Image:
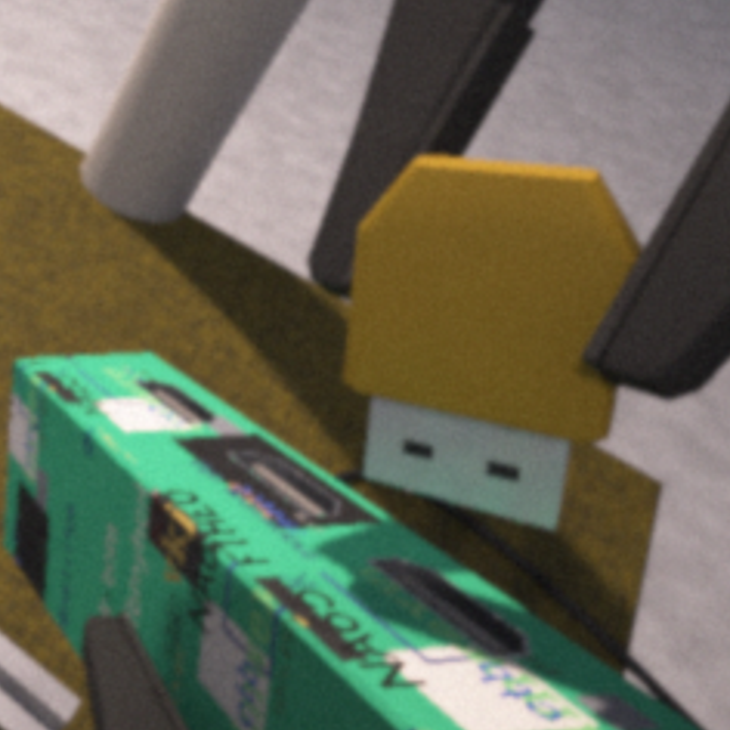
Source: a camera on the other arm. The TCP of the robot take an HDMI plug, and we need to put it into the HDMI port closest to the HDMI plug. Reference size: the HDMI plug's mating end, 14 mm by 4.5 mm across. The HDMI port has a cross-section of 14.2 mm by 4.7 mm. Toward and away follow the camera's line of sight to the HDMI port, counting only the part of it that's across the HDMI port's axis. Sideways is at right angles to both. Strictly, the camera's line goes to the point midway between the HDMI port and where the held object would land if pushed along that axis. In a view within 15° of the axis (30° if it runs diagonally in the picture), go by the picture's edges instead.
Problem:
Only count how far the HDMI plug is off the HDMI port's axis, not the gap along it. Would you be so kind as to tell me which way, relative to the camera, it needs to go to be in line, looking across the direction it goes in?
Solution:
Toward the camera
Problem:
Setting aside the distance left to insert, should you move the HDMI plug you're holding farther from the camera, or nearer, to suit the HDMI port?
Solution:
Nearer
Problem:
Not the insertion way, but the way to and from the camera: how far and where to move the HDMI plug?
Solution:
2 mm closer to the camera
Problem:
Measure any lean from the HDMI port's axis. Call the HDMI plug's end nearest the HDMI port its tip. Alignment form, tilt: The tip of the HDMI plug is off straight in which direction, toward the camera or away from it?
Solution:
The tip is off straight by 2° away from the camera.
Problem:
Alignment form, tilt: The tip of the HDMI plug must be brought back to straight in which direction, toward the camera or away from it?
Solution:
The tip must be brought back 2° toward the camera.
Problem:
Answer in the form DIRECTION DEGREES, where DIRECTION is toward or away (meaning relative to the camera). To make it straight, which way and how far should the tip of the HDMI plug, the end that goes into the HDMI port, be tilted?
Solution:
toward 2
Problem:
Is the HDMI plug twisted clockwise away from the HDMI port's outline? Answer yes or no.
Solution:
No
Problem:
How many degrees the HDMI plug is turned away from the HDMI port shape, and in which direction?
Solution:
40° counterclockwise
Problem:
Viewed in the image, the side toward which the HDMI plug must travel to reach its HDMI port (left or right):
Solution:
Right
